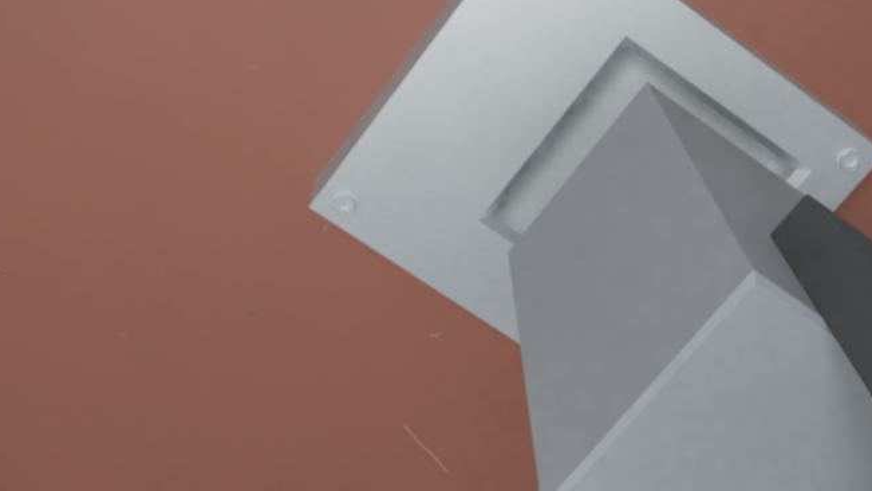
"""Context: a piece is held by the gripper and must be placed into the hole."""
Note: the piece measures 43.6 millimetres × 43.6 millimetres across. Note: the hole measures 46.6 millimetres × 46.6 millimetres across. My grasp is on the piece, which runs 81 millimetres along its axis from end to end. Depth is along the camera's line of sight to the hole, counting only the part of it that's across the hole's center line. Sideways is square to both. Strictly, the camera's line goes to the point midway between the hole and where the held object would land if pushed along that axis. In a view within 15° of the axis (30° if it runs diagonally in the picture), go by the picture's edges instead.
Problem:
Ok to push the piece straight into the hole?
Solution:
No. Shift the piece 1.2 mm to the far side. Then slide it straight in.
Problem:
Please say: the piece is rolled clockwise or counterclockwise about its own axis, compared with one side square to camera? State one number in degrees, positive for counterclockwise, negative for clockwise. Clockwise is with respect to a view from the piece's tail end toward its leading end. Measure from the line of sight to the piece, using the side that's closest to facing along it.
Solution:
29
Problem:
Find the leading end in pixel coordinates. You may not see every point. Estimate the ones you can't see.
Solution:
[662, 227]
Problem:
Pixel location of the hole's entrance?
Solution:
[644, 195]
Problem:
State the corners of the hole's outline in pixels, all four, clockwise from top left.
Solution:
[627, 48], [799, 172], [659, 331], [491, 218]
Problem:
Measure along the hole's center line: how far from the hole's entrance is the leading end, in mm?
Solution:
19.3 mm
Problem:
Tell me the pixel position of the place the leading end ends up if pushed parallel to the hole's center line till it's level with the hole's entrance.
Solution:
[645, 189]
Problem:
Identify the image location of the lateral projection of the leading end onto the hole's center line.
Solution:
[660, 233]
